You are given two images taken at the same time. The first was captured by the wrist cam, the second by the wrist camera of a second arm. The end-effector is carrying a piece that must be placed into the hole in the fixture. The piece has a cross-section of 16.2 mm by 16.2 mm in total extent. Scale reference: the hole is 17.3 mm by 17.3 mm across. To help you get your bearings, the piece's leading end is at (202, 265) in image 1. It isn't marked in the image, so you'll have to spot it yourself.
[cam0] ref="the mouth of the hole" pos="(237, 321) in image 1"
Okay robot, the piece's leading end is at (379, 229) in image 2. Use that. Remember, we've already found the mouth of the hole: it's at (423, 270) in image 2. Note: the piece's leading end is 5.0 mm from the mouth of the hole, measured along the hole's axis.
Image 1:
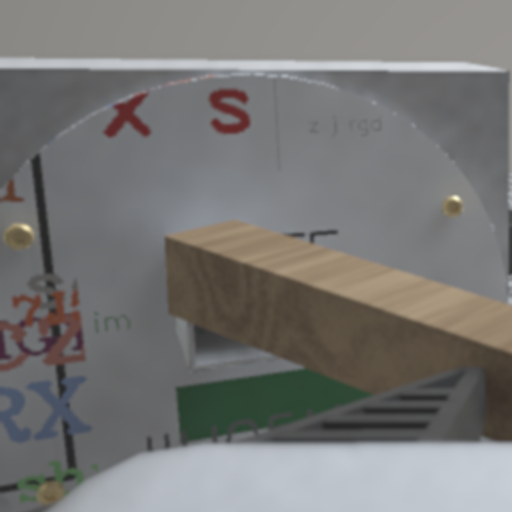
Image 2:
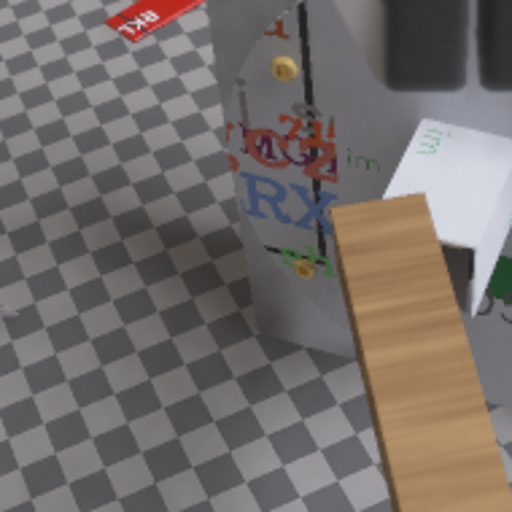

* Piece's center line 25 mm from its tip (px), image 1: (291, 296)
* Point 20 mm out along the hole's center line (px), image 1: (253, 351)
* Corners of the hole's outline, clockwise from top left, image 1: (190, 287), (278, 278), (282, 353), (196, 365)
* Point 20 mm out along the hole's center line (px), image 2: (386, 353)
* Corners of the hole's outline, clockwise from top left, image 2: (378, 227), (469, 251), (466, 312), (380, 289)
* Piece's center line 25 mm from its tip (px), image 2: (409, 348)
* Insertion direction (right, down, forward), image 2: [0.33, -0.74, 0.58]
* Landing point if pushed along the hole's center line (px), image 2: (388, 209)
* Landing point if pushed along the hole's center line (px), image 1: (199, 259)

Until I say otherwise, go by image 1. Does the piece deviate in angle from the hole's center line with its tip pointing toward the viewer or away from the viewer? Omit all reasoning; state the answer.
Toward

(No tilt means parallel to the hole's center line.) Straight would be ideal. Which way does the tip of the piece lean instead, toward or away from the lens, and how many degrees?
Toward the lens, 16.7°

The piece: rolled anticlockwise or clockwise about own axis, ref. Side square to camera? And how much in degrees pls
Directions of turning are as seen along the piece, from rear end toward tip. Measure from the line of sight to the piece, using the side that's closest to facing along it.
29.9° anticlockwise

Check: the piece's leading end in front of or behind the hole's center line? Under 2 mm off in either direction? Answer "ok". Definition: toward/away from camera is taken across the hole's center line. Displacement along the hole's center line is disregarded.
In front

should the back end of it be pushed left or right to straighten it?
left

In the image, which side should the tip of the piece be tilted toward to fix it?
Right
